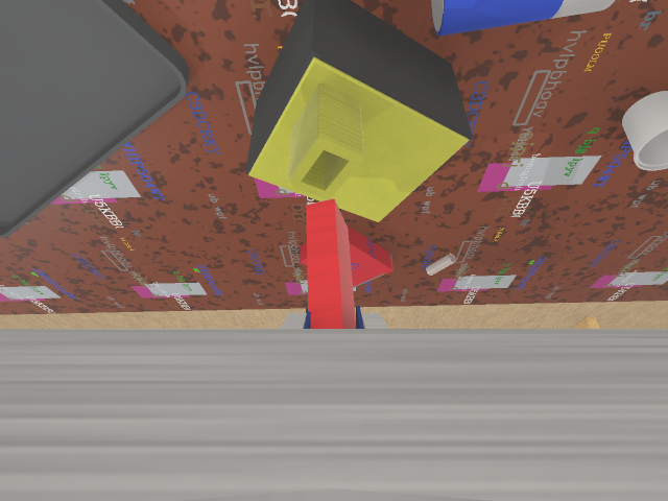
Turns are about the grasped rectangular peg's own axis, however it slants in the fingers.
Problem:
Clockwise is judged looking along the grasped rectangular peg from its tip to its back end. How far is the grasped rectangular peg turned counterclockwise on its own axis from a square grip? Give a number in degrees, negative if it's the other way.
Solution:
-16

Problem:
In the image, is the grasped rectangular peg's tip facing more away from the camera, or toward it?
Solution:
Away
